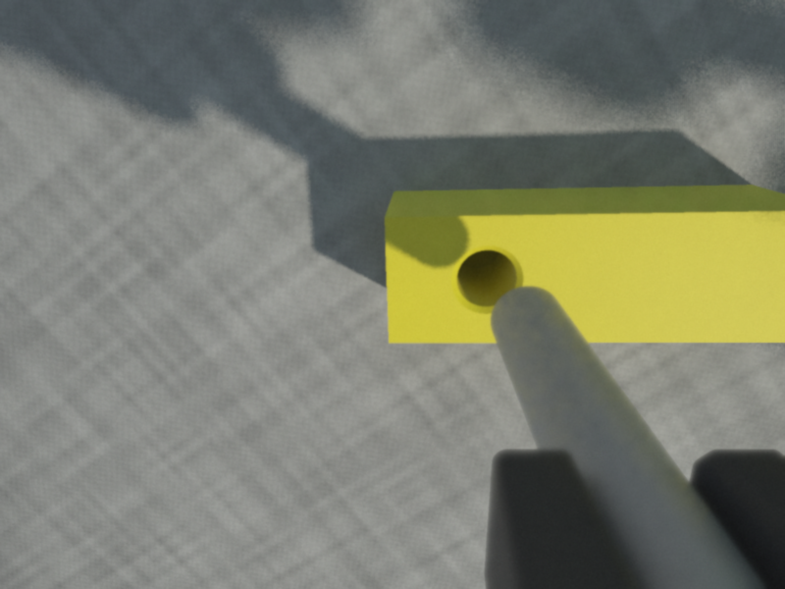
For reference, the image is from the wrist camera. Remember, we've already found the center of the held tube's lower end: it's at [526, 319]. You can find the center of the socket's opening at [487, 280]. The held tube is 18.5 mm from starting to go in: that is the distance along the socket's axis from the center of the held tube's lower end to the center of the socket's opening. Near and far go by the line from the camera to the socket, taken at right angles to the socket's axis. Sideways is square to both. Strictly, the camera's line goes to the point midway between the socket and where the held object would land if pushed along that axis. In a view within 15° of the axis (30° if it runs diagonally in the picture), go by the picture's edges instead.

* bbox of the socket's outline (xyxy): [457, 251, 517, 308]
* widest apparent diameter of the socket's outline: 61 px
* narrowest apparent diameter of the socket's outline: 57 px
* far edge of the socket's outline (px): [496, 306]
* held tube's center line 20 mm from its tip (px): [566, 392]
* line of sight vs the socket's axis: 18°
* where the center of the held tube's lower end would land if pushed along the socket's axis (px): [509, 279]
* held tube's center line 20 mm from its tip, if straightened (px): [554, 386]
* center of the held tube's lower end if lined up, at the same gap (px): [499, 320]

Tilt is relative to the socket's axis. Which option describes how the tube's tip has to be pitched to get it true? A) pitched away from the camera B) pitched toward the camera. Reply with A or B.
A

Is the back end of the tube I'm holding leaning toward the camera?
No.

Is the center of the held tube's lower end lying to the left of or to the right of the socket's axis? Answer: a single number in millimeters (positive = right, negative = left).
+4

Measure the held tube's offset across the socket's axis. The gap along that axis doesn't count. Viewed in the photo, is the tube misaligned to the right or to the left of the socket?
Right

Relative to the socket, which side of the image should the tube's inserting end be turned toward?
Right
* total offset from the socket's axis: 4 mm
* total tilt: 4°
